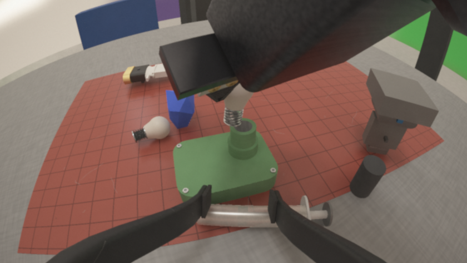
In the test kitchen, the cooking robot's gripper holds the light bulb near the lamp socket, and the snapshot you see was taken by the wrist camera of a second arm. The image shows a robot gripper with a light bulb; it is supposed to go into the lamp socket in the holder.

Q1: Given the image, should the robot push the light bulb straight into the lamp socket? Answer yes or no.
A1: No. Tilt the light bulb's rear end 8 deg to the left and 6 deg toward the viewer, pivoting on its leading end. Shift the light bulb 7 mm to the right and 4 mm away from the viewer. Then slide it straight in.

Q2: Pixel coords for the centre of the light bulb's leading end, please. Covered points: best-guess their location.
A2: [232, 121]

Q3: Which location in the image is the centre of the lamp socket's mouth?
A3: [243, 126]

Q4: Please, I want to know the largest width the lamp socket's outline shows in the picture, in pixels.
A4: 18 px

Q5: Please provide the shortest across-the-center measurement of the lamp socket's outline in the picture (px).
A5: 12 px

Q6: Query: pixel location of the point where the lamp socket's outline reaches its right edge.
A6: [252, 125]

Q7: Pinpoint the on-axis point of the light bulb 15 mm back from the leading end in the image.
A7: [235, 101]

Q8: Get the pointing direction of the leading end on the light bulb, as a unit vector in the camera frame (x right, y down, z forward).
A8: [-0.12, 0.81, 0.57]

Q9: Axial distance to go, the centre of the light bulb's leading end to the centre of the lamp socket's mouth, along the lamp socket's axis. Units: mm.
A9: 7 mm

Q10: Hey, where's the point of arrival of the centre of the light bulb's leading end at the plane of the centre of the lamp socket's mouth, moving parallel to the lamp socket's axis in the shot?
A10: [232, 130]

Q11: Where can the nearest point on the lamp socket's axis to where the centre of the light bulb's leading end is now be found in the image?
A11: [243, 117]
